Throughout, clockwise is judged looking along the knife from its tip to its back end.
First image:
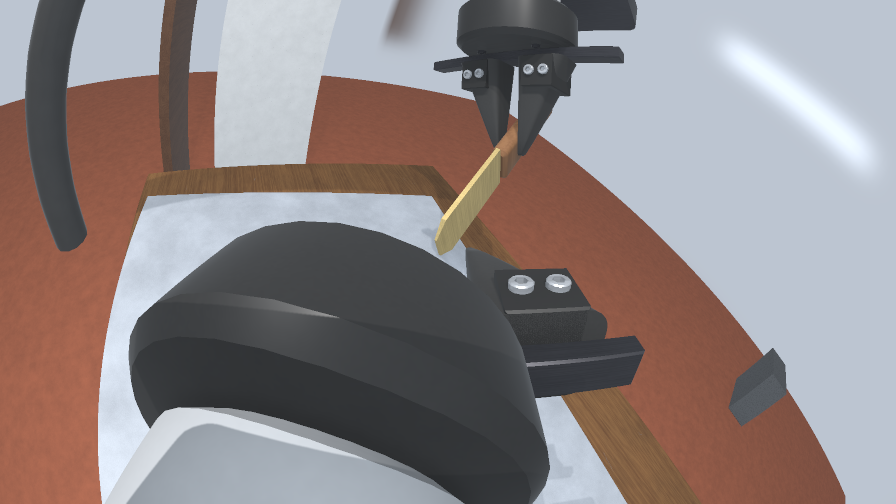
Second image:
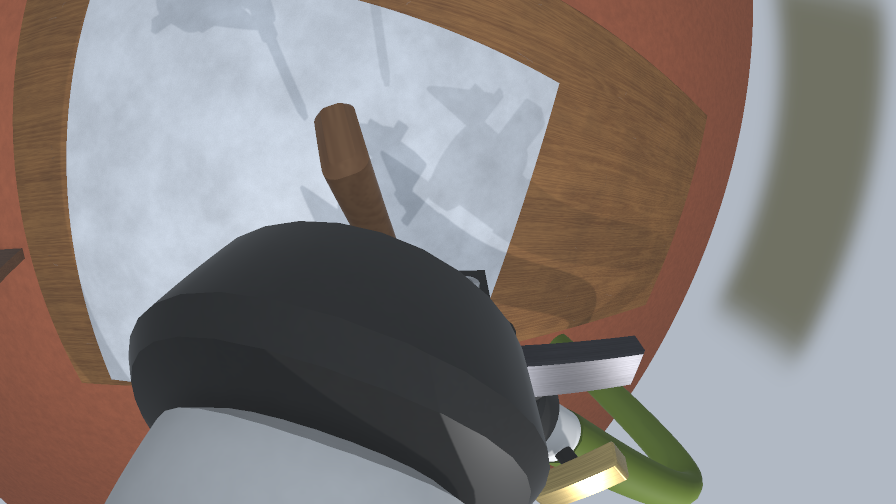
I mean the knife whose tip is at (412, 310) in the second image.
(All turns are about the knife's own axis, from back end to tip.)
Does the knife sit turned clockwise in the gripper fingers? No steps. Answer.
yes
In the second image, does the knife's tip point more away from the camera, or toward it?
away
